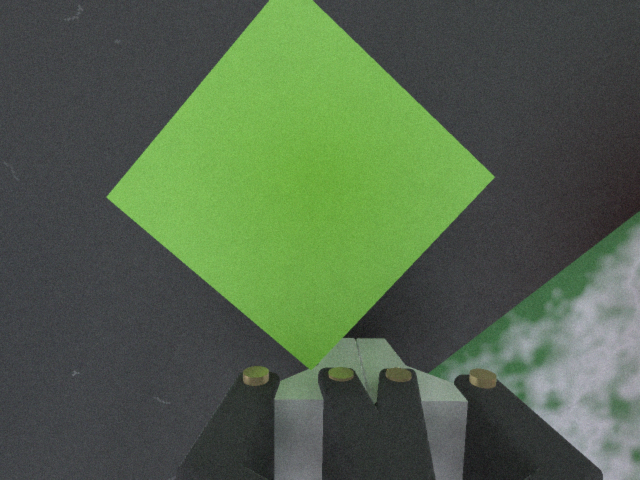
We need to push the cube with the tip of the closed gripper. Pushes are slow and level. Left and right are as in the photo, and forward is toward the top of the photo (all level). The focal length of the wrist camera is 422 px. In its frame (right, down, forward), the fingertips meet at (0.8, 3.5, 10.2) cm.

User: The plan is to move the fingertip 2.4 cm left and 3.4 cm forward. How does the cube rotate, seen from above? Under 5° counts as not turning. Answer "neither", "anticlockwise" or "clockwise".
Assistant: clockwise
